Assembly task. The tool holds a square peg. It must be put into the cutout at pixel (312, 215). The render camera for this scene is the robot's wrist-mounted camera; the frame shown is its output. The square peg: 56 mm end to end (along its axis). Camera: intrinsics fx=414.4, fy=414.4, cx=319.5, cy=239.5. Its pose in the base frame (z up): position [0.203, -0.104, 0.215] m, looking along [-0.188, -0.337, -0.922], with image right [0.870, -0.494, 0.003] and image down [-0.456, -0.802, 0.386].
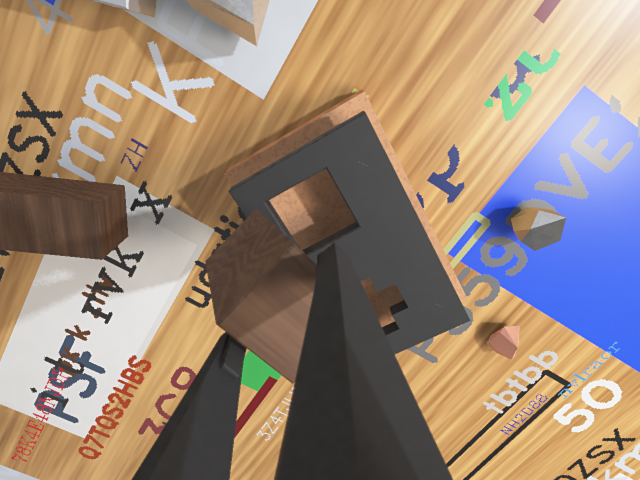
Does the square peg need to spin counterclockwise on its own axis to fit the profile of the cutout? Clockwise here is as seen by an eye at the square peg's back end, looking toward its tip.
No

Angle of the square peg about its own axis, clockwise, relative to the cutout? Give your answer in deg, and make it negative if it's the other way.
-13

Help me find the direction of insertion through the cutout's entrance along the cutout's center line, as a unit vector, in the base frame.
[0.00, 0.00, -1.00]

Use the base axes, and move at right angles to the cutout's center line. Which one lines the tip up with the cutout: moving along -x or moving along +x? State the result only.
+x

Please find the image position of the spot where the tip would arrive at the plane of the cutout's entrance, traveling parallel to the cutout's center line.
(261, 243)

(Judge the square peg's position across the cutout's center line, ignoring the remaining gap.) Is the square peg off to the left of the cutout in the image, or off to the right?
It's off to the left.

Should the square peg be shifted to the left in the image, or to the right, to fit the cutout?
It should be shifted to the right.

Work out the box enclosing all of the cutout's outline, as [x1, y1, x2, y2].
[265, 168, 359, 257]

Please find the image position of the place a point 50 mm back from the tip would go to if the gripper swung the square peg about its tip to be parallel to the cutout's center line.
(229, 341)

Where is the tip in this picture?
(256, 257)

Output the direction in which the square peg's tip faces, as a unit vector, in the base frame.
[-0.34, 0.01, -0.94]

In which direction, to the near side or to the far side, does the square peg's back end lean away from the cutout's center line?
Near side

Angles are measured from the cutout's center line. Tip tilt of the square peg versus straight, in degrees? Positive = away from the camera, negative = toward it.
+13°

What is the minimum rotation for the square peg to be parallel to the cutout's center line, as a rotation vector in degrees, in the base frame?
[-1, -20, 0]

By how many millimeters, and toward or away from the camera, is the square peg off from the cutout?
15.7 mm away from the camera.

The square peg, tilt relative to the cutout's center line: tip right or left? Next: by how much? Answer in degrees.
Left, 15°

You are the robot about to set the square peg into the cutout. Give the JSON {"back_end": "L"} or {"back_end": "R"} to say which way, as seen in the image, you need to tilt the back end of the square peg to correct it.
{"back_end": "L"}

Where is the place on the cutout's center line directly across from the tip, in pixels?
(312, 227)
